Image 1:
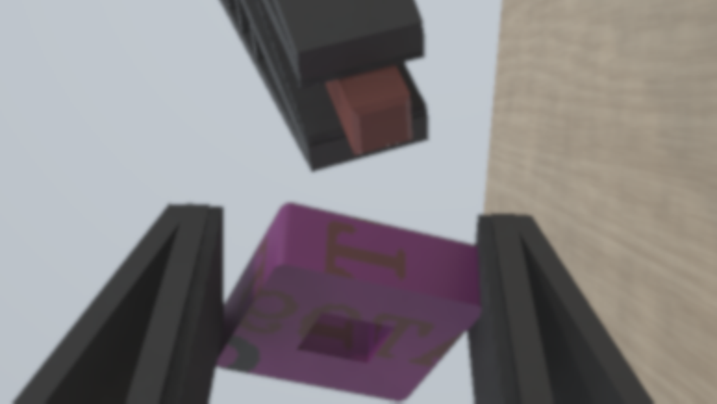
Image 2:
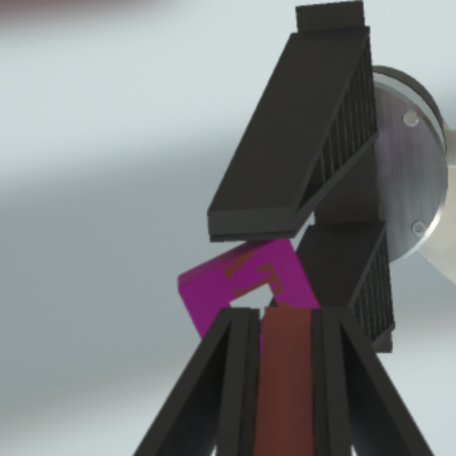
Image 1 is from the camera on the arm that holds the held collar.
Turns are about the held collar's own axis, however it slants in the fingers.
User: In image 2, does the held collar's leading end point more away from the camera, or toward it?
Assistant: Toward
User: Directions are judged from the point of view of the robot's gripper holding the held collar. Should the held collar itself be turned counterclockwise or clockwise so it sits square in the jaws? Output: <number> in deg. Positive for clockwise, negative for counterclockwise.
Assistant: -19
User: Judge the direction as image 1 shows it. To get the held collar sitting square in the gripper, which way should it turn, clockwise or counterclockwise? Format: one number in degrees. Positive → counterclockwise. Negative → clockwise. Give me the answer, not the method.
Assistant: 19
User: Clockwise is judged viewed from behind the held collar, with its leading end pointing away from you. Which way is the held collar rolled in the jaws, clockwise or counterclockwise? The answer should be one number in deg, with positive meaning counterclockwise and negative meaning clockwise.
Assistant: -19
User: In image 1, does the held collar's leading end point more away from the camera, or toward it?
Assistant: Away
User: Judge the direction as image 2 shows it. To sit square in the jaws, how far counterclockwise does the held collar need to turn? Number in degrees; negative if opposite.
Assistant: -19
